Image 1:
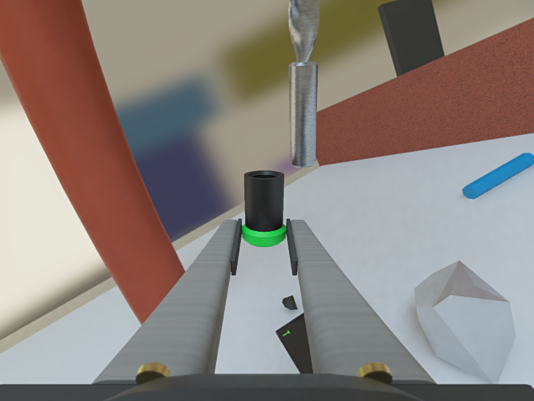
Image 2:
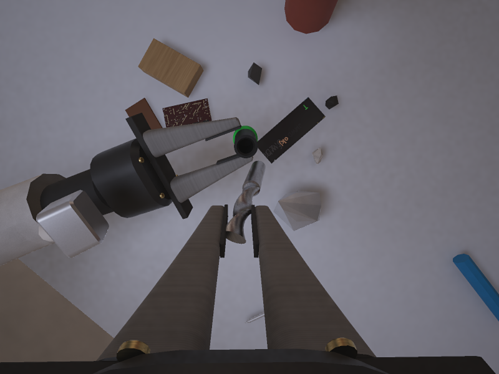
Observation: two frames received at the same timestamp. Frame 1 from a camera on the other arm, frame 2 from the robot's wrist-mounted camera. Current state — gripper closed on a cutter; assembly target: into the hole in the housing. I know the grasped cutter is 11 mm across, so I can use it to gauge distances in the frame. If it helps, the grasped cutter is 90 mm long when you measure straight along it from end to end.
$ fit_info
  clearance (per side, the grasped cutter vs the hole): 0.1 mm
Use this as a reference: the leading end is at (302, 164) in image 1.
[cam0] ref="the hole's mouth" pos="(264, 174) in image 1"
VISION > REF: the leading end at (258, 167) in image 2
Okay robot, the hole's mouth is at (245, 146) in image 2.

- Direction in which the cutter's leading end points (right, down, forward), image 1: [0.06, 0.88, 0.48]
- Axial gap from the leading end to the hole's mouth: 4 mm

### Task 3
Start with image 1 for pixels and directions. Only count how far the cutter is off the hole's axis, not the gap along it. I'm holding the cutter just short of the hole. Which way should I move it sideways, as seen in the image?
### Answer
Left.

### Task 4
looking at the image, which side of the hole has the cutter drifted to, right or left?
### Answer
right

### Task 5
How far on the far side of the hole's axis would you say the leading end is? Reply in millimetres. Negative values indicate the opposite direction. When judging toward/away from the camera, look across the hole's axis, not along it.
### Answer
5
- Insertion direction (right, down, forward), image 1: [0.00, 0.95, 0.32]
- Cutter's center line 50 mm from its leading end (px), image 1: (303, 31)
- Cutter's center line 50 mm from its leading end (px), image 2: (248, 196)

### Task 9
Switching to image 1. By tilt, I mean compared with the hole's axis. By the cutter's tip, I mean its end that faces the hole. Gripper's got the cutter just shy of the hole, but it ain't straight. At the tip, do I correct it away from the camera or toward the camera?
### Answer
Toward

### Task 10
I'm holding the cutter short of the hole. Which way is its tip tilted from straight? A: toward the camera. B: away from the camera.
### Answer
B
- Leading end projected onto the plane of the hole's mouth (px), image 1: (302, 172)
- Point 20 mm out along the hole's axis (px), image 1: (264, 127)
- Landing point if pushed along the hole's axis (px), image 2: (258, 165)

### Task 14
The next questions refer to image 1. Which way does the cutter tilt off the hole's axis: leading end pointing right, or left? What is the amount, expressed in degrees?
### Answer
Right, 3°
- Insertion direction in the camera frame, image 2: [-0.02, -0.41, 0.91]

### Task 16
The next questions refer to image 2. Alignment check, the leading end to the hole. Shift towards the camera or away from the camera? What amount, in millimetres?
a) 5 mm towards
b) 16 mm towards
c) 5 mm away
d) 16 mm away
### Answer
b

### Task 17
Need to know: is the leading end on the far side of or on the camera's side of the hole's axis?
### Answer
Far side

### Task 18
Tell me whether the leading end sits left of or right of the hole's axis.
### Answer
Right

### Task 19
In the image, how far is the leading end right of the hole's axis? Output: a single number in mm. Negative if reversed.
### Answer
7
